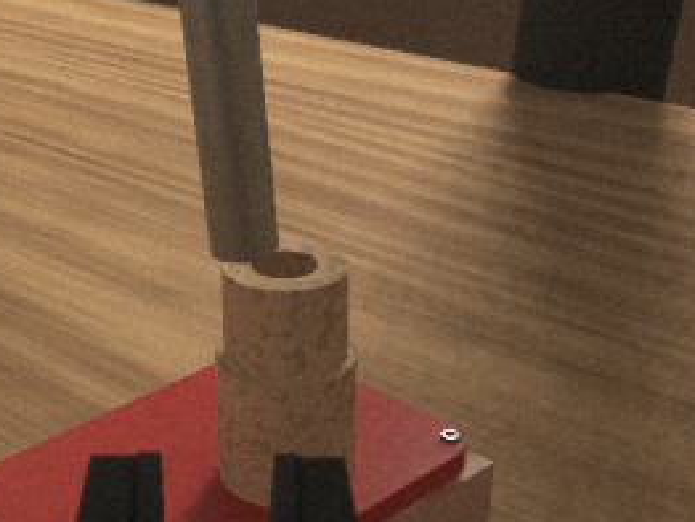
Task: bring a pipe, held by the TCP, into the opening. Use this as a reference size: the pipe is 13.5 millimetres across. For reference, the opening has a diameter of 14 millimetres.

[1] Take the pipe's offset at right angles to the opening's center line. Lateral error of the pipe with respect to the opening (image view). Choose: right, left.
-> Left

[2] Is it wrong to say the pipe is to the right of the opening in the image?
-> Yes

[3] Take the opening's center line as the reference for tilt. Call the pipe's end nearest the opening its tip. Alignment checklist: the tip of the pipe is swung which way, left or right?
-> right

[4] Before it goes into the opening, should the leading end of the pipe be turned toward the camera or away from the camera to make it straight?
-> toward

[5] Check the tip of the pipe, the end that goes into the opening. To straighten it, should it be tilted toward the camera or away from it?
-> Toward the camera

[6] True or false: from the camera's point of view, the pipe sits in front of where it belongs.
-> True
